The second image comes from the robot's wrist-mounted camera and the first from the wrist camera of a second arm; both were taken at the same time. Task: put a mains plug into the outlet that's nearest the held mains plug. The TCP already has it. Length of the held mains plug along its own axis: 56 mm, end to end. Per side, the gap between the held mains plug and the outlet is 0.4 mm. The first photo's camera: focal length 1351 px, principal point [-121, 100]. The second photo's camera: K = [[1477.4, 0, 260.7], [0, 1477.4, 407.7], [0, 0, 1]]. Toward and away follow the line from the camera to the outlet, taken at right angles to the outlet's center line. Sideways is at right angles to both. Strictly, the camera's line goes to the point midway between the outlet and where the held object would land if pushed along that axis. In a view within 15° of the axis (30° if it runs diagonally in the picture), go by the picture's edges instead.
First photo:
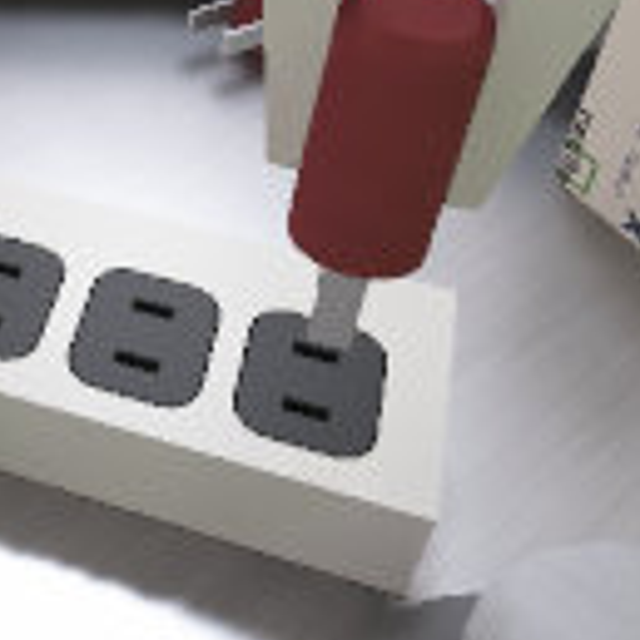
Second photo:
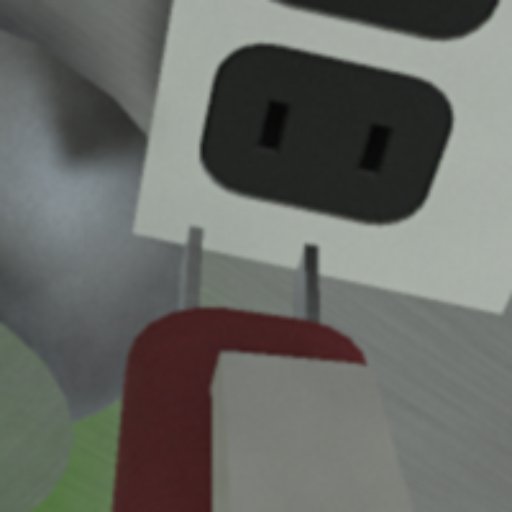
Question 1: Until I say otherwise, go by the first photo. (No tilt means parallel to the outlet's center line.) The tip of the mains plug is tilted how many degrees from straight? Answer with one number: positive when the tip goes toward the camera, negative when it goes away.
+6°
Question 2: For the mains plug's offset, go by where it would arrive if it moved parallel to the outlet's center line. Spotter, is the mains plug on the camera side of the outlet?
Yes
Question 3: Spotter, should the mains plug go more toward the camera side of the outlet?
No
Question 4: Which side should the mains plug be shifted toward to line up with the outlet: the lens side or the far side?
the far side
